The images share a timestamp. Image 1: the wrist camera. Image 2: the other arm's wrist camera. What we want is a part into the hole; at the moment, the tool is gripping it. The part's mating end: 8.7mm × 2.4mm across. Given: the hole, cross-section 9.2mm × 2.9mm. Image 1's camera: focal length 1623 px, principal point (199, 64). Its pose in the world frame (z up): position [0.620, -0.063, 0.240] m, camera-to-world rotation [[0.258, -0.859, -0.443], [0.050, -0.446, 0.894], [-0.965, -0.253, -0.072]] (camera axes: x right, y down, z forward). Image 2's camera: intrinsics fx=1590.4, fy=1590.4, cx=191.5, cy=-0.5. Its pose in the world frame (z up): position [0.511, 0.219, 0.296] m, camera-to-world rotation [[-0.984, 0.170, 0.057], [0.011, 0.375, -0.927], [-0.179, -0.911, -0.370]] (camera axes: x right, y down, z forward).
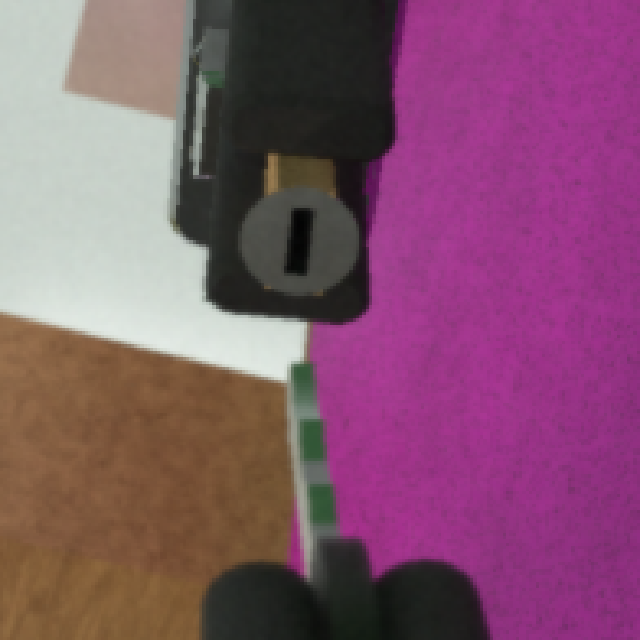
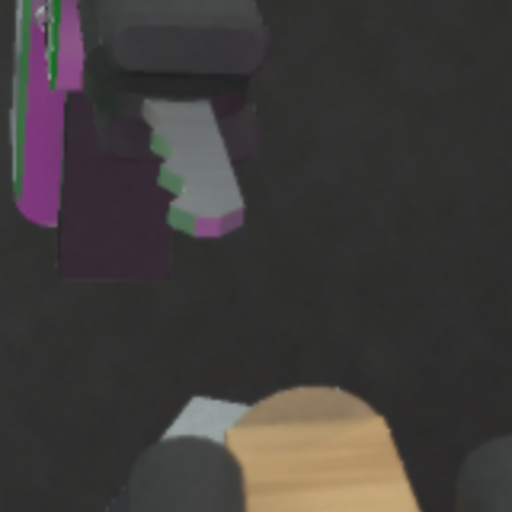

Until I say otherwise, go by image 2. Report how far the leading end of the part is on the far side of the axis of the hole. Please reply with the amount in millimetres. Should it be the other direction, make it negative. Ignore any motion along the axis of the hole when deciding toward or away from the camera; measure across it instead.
-1.5
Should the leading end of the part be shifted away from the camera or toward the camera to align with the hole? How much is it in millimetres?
Away, 1.5 mm
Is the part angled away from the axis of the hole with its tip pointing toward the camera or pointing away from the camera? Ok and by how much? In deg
Toward, 4°
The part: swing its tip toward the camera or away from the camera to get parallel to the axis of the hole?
Away
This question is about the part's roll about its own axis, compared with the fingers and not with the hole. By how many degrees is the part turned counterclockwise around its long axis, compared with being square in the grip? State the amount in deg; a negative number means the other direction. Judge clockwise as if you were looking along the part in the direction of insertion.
0
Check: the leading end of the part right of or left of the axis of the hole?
Left
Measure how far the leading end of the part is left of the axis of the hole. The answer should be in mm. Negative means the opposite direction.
+2.8
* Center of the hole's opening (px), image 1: (299, 241)
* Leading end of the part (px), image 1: (299, 380)
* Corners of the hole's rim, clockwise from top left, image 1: (292, 206), (315, 209), (307, 276), (284, 273)
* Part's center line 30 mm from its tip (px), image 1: (326, 573)
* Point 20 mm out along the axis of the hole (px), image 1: (301, 320)
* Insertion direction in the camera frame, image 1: [0.05, -0.34, 0.94]
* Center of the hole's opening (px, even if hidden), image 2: (304, 458)
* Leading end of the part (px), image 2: (207, 226)
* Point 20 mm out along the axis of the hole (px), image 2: (264, 326)
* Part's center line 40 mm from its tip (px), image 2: (168, 89)
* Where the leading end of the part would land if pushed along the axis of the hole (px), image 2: (268, 454)
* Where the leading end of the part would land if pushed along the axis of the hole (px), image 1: (296, 218)
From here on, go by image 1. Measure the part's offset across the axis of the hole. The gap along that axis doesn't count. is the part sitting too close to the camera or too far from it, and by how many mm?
too close to the camera, 3.2 mm
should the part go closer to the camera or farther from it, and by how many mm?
farther from the camera, 3.2 mm
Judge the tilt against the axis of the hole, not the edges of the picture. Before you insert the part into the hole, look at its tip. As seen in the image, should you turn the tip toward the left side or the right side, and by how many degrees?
The right side, 4 degrees
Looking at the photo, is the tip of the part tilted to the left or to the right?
To the left.
